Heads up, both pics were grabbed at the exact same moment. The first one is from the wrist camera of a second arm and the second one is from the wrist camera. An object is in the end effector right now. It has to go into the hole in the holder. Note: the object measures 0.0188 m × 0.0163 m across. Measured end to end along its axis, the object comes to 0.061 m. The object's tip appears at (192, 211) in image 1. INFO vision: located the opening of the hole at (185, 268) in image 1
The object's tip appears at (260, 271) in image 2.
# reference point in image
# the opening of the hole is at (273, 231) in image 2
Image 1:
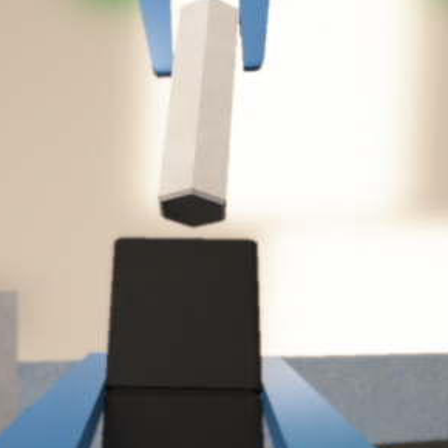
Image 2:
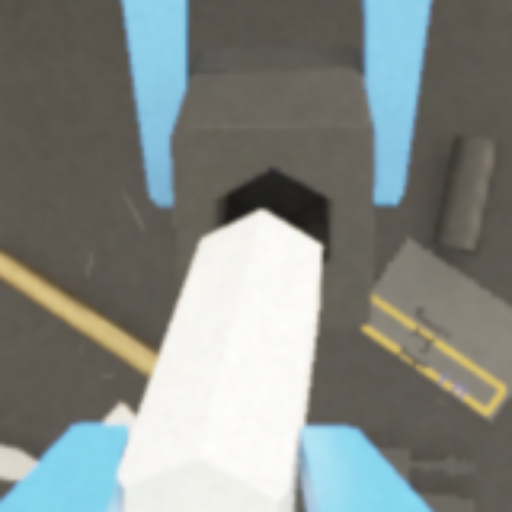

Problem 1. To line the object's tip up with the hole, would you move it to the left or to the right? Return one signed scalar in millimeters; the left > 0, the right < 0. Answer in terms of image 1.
1.4
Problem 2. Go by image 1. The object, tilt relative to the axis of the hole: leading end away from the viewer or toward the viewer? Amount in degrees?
Toward, 0.8 deg
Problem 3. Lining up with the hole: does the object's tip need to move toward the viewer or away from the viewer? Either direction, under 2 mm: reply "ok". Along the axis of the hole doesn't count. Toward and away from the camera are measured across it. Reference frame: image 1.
ok
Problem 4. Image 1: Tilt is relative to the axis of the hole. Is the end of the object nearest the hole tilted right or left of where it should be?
left
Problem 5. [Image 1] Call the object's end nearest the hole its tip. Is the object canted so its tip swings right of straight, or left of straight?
Left
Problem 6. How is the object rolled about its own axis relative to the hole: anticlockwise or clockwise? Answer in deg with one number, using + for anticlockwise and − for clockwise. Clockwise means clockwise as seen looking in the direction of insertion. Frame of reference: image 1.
-2.2
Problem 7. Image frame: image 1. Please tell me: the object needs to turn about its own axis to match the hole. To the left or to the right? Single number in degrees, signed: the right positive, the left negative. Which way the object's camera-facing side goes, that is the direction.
2.2
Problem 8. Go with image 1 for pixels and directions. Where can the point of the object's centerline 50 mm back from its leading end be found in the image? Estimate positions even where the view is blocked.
(207, 49)
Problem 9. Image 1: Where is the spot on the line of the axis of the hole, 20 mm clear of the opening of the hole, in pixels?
(186, 192)
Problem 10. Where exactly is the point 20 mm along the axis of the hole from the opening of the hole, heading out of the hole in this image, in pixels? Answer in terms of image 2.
(270, 285)
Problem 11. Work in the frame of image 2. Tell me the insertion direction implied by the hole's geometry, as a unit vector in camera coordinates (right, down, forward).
[0.08, -0.43, 0.90]
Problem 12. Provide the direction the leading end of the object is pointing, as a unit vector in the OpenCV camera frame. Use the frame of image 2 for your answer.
[0.15, -0.44, 0.89]
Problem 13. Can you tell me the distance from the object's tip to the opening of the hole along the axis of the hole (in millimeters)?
14.8 mm
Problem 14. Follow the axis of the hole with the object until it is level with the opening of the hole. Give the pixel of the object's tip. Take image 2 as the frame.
(263, 232)
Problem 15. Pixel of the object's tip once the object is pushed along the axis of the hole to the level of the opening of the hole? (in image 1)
(191, 268)
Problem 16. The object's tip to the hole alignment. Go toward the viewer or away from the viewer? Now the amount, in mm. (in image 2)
Toward, 0.3 mm
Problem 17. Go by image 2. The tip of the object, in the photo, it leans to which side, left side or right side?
right
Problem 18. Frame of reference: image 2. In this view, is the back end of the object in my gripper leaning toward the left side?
Yes
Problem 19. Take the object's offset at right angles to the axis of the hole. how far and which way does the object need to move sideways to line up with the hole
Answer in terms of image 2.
1.4 mm right
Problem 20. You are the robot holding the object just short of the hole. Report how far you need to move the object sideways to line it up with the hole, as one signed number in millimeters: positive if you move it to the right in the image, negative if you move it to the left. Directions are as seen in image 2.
+1.4 mm
